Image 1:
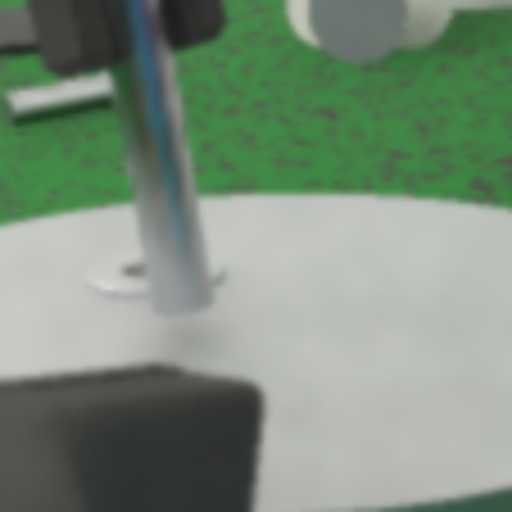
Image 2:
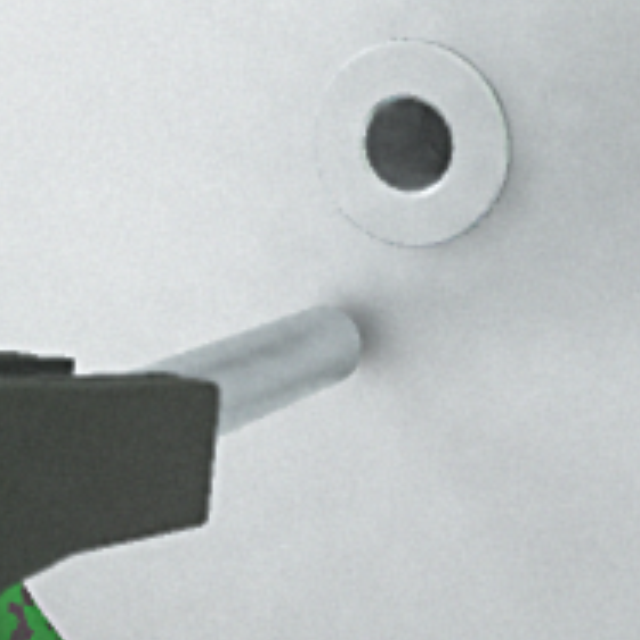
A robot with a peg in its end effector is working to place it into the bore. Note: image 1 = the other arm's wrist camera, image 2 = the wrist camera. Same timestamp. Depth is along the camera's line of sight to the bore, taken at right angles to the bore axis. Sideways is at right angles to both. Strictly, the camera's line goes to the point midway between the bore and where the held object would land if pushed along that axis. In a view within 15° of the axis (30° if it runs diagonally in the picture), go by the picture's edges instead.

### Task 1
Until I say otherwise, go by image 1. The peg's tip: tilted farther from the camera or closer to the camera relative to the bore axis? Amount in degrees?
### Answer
closer, 1°
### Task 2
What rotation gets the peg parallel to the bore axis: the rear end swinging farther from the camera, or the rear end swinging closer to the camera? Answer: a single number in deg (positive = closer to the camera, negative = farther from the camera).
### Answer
1
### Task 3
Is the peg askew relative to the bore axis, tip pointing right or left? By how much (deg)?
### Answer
right, 7°
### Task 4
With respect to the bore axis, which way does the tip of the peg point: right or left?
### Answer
right
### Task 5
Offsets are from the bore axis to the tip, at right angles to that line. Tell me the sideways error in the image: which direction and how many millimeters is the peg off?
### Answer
Right, 3.9 mm
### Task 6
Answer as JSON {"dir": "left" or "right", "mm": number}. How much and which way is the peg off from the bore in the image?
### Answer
{"dir": "right", "mm": 3.9}
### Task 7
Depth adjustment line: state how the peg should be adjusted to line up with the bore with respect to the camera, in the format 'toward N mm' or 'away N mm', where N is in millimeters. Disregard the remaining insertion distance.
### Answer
away 22.8 mm
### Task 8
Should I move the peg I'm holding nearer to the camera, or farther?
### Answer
I should move it farther.
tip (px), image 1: (184, 305)
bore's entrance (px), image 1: (154, 267)
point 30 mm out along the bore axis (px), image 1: (144, 68)
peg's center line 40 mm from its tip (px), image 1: (132, 18)
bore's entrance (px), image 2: (406, 146)
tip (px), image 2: (326, 344)
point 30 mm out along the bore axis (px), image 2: (265, 208)
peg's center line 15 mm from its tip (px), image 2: (246, 376)
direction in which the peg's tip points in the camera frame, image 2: [0.49, -0.21, 0.85]
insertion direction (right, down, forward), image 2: [0.40, -0.29, 0.87]
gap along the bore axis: 1.4 mm
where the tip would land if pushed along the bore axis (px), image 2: (331, 340)
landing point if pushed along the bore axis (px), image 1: (184, 315)
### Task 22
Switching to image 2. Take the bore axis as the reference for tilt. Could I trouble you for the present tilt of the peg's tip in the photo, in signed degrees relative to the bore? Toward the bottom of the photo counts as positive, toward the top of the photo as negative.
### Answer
+7°
